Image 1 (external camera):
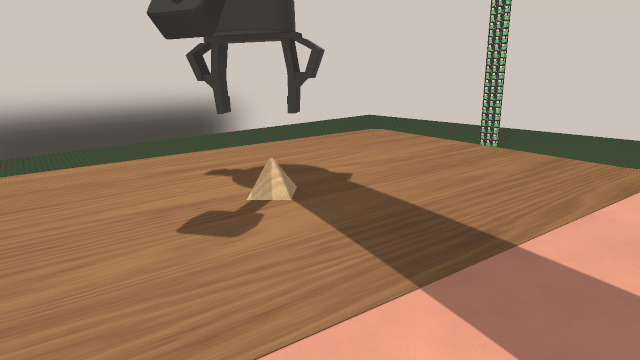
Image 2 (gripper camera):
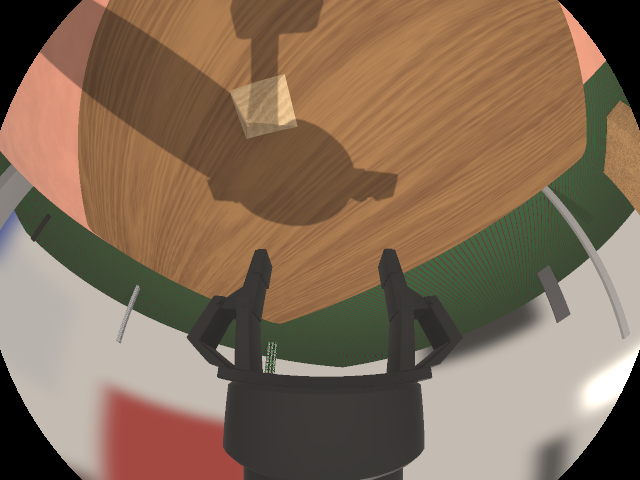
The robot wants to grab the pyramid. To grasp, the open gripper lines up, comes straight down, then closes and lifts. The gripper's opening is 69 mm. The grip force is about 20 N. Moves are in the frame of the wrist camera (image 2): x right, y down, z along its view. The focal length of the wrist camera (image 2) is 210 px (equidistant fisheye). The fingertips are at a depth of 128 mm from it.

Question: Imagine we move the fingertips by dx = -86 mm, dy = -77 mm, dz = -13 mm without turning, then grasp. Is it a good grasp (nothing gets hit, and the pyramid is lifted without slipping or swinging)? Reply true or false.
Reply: false

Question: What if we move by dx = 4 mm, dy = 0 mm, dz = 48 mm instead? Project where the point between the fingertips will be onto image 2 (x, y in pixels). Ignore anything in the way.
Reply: [328, 253]

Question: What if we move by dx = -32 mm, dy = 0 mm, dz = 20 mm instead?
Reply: [279, 255]

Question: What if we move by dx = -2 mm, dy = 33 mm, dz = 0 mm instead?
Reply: [322, 309]

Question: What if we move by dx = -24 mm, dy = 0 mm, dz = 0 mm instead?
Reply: [286, 258]
